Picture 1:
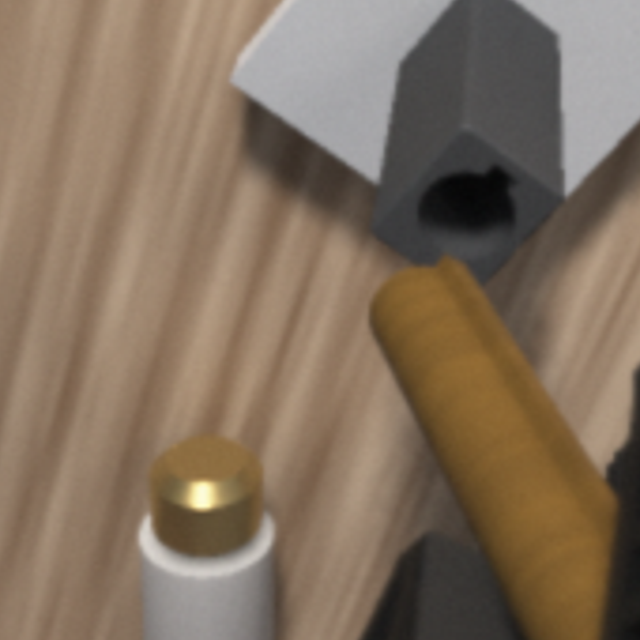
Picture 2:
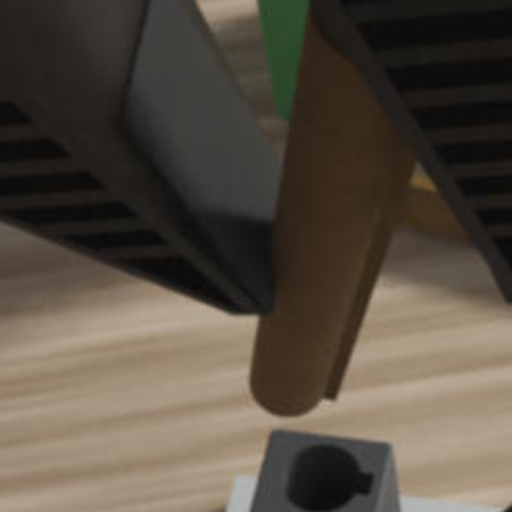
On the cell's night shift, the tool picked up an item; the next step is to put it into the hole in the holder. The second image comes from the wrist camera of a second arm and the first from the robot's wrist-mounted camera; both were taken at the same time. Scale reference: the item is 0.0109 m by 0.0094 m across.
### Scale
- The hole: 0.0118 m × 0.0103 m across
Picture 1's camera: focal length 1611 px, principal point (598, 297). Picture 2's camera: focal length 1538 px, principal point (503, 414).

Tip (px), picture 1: (416, 310)
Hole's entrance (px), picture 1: (466, 215)
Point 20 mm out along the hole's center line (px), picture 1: (459, 319)
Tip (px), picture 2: (287, 380)
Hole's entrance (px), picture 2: (321, 478)
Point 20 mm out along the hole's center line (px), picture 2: (303, 394)
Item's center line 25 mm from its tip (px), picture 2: (305, 306)
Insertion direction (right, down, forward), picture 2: [0.01, 0.53, 0.85]
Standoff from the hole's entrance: 17.9 mm
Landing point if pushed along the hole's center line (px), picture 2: (304, 456)
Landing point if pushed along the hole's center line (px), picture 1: (427, 218)

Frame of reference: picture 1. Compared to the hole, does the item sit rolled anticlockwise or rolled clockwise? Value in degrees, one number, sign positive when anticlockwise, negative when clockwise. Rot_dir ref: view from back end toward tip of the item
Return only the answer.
0

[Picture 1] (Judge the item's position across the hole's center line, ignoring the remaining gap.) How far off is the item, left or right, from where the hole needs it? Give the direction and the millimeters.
4.0 mm left

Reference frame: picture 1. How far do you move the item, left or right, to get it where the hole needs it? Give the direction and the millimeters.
4.0 mm right

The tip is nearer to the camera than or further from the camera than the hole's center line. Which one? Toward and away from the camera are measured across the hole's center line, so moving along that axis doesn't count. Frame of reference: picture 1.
Further

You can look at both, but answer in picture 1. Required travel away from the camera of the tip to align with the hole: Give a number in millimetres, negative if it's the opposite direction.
-0.8

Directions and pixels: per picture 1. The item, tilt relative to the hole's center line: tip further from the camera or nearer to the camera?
Further

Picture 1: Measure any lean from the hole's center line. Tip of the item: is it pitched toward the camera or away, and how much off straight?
Away, 5°

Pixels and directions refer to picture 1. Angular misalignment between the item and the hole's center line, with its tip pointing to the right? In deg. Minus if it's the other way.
-18

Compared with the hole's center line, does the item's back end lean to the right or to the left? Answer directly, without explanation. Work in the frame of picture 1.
Right
